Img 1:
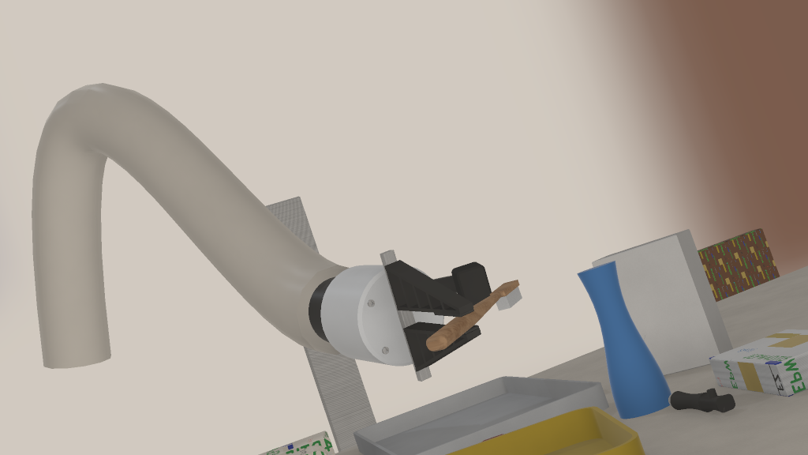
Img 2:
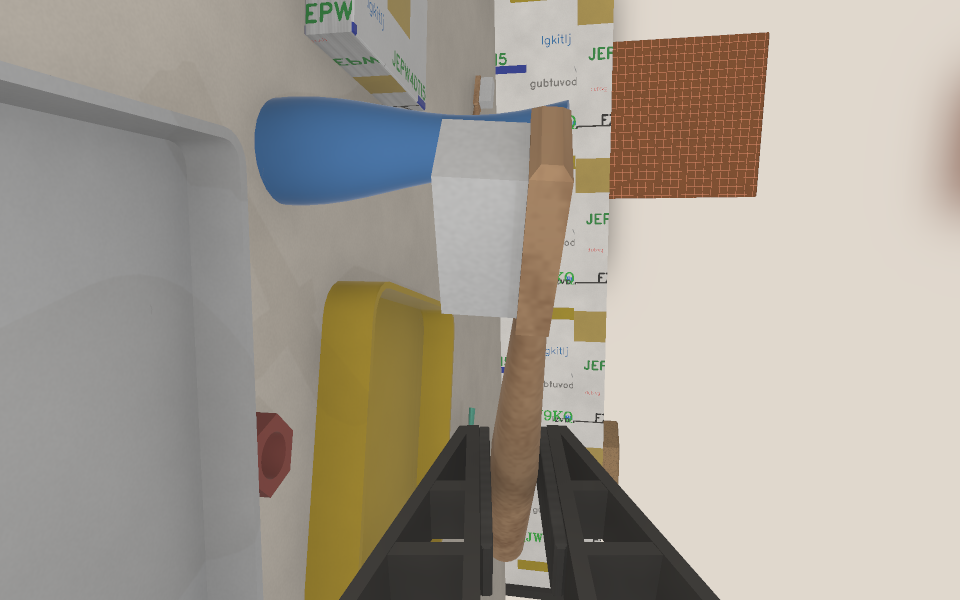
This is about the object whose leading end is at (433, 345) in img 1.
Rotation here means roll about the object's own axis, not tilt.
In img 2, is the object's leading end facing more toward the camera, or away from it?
Away
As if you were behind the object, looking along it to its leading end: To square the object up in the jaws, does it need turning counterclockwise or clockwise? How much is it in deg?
4.5° counterclockwise
